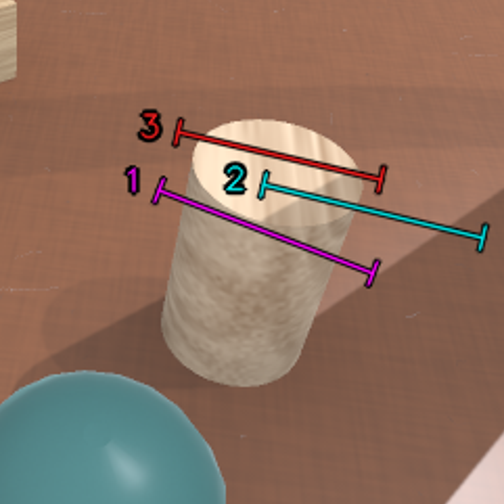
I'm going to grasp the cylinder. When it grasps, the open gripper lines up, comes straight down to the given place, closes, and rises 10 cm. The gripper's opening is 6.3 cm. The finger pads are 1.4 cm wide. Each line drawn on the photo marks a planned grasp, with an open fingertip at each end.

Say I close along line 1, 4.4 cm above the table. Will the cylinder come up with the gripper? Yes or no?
Yes
